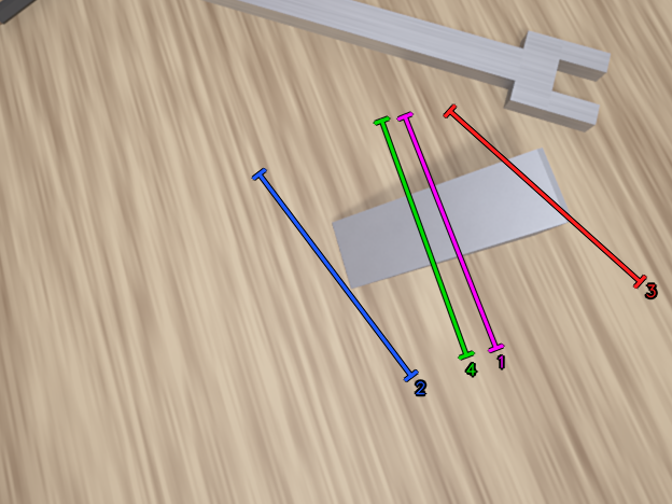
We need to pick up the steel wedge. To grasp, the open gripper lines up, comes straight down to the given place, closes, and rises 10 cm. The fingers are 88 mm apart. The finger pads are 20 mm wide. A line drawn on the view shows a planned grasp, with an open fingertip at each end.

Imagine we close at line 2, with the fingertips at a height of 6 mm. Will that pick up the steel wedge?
No
